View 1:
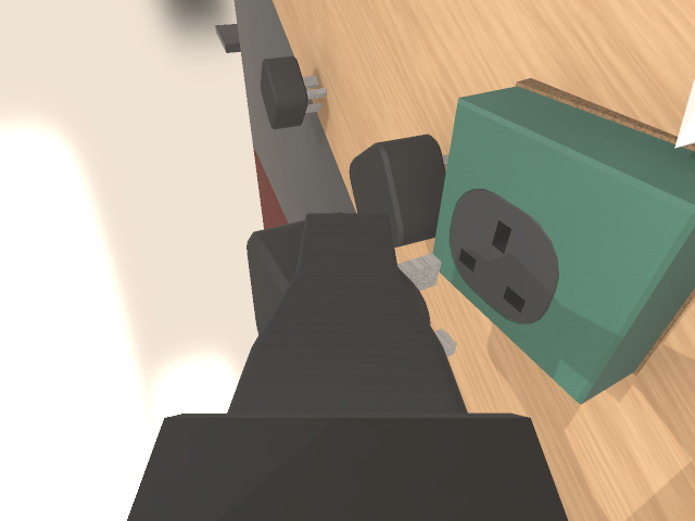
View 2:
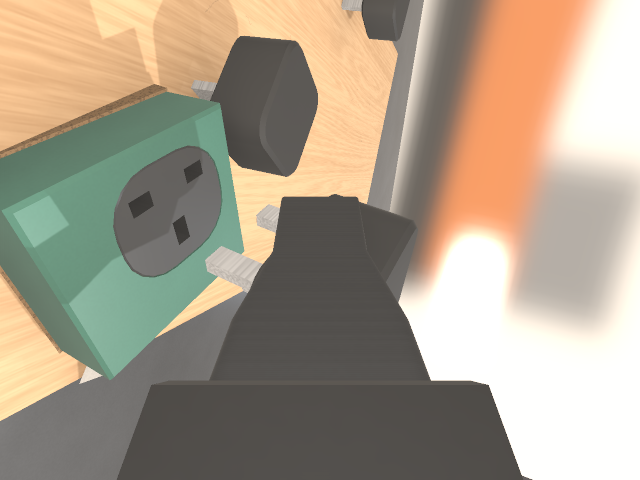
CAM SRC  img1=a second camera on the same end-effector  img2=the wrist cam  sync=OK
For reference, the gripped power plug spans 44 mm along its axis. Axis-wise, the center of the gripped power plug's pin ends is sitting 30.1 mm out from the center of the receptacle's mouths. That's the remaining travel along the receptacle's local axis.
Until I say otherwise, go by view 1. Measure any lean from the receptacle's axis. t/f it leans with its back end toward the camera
true
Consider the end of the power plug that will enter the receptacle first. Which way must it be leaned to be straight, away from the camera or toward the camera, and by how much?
Toward the camera, 2°
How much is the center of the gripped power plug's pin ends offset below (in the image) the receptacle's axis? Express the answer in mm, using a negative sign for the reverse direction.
+2.2
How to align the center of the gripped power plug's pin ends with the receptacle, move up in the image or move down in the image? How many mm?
Up, 2.2 mm
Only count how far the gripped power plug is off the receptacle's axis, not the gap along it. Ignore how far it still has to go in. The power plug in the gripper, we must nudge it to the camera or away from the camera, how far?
Away from the camera, 6.3 mm.
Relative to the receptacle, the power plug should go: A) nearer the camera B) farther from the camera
B
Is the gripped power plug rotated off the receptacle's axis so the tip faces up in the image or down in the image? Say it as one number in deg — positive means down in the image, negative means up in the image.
+2
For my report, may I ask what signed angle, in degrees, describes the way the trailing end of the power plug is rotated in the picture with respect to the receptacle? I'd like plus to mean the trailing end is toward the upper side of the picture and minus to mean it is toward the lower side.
+2°
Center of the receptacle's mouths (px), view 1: (495, 256)
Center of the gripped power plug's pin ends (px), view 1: (430, 289)
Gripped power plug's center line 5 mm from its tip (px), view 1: (415, 295)
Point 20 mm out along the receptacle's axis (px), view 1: (445, 275)
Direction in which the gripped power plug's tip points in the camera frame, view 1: [0.88, -0.26, 0.40]
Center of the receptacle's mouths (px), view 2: (176, 212)
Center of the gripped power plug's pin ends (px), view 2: (241, 259)
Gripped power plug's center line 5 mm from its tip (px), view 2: (255, 265)
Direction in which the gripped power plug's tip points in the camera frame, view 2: [-0.88, -0.34, 0.33]
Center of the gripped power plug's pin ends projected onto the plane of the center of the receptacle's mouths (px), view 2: (166, 229)
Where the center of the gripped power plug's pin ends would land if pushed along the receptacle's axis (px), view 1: (511, 257)
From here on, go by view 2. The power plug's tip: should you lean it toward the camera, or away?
away
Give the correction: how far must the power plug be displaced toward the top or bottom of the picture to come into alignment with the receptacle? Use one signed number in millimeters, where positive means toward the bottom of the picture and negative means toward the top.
-6.6 mm
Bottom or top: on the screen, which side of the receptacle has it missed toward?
bottom
